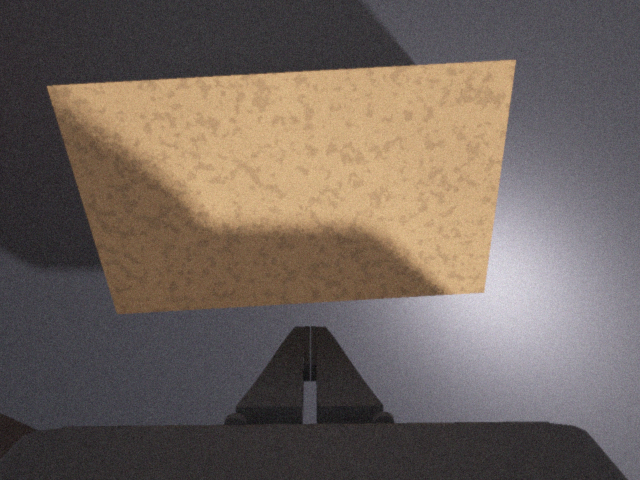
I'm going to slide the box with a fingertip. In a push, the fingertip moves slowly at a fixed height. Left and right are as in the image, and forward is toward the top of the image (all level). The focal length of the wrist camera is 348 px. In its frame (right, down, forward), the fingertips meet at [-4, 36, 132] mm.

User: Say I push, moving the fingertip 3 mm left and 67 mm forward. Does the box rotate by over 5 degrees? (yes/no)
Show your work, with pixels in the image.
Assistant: The push goes from [310, 333] to [297, 153].
In the image, it goes mostly up.
The center of mass is at [297, 178]. Projected to the push's height, it's at [298, 171].
The push's line passes through the center of mass.
Pushing up, through the center of mass, slides it with almost no turn.
Answer: no
